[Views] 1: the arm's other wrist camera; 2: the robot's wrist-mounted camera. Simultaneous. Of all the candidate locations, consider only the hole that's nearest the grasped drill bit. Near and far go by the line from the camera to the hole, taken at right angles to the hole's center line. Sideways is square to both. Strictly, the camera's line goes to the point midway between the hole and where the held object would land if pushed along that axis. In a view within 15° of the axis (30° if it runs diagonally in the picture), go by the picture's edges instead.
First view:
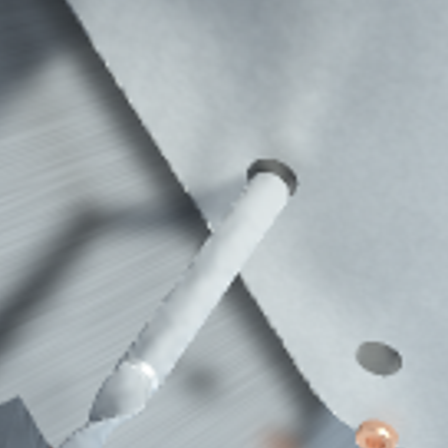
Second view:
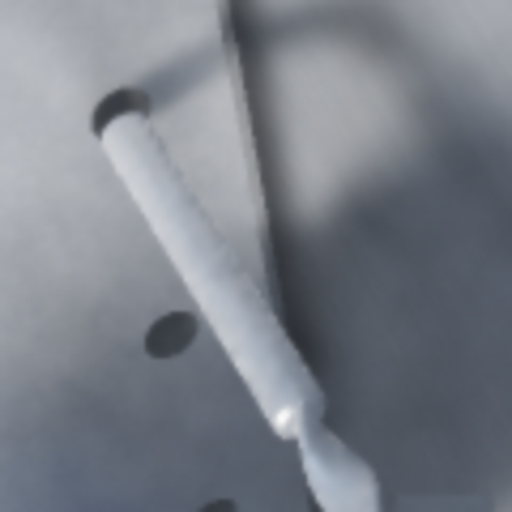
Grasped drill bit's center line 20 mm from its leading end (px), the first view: (178, 317)
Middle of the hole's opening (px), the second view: (121, 114)
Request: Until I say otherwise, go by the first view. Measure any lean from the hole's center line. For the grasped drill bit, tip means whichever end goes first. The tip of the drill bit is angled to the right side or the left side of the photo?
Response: It is angled to the right side.
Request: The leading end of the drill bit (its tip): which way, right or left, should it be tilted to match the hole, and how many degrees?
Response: Left, 6.8°
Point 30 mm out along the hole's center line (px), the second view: (302, 372)
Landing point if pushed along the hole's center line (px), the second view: (115, 118)
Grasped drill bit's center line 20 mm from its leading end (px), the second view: (244, 324)
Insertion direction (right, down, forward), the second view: [-0.51, -0.41, 0.76]
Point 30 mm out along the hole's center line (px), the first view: (158, 424)
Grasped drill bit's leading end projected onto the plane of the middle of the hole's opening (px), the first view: (275, 177)
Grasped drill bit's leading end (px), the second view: (123, 129)
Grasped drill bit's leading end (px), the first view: (270, 188)
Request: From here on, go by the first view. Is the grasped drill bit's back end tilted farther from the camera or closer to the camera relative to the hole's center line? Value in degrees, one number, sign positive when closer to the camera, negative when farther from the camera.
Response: +5.9
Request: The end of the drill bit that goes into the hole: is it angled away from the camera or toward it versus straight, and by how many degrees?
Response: Away from the camera, 5.9°
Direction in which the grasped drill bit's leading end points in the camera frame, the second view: [-0.52, -0.53, 0.66]
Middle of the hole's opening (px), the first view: (272, 179)
